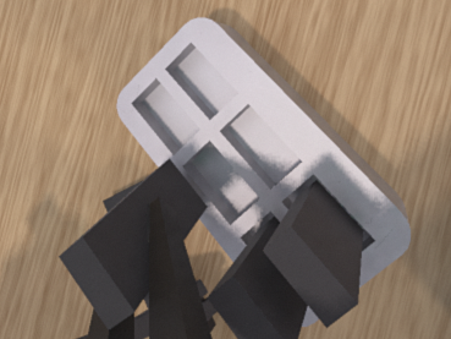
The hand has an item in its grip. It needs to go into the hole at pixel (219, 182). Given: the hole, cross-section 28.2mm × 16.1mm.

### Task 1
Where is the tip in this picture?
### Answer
(178, 189)
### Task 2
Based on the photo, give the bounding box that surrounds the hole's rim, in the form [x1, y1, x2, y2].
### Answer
[182, 140, 260, 225]
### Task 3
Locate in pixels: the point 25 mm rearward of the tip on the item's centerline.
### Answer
(154, 216)
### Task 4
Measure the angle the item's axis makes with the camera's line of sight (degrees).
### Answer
29
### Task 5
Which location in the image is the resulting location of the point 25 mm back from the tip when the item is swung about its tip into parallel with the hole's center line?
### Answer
(153, 204)
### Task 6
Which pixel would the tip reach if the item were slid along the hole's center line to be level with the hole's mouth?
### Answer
(187, 184)
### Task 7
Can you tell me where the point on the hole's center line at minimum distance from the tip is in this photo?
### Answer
(212, 186)
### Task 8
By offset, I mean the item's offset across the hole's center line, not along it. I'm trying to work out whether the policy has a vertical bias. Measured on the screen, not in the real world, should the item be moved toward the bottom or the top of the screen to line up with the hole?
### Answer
Top
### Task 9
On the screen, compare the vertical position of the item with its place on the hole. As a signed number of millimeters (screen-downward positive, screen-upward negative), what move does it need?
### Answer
-2.3 mm
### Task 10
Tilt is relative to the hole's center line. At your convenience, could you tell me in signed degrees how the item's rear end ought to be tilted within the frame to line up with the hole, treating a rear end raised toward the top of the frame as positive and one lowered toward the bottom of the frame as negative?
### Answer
+9°
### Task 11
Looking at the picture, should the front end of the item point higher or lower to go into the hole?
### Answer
lower
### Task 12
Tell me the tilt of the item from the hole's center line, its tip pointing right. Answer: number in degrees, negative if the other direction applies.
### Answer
-1
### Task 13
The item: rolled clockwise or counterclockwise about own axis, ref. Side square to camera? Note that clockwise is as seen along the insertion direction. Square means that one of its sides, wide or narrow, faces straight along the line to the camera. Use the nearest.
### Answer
clockwise
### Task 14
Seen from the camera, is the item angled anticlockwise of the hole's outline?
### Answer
No
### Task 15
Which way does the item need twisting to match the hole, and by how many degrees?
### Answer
Counterclockwise, 4°
